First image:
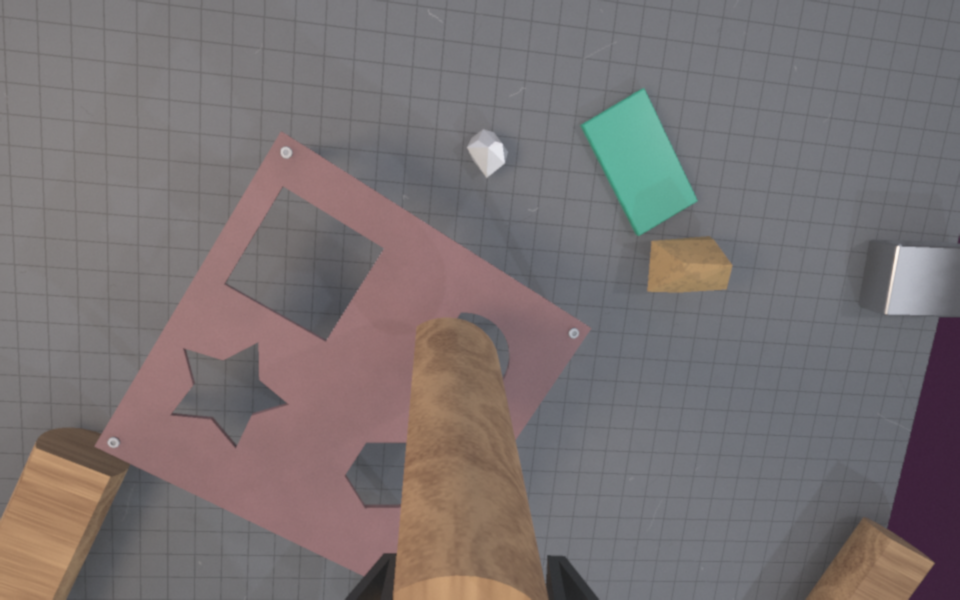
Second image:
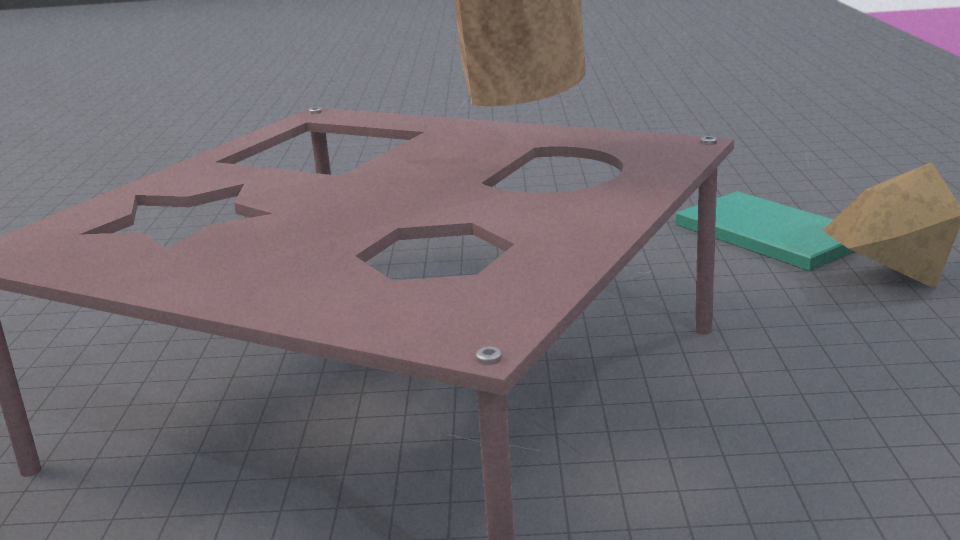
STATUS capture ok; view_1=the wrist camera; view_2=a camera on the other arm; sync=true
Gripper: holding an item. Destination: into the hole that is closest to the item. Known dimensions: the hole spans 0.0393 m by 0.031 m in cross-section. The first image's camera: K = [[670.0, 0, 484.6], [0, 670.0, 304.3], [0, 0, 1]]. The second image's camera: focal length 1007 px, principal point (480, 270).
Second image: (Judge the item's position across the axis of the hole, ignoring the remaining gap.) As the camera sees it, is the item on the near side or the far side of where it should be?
the far side
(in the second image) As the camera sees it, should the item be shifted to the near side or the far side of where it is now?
the near side
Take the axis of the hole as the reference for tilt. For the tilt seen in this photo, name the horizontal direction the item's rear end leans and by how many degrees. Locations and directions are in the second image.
Left, 2.8°
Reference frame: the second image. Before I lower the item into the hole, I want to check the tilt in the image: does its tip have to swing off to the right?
No
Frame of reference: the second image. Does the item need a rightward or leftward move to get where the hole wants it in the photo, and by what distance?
Rightward, 8.8 mm
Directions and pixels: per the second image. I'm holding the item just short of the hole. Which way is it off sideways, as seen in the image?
Left.
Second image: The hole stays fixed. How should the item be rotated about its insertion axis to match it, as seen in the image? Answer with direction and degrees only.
clockwise 32.4 degrees
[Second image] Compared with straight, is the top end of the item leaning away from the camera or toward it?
Toward
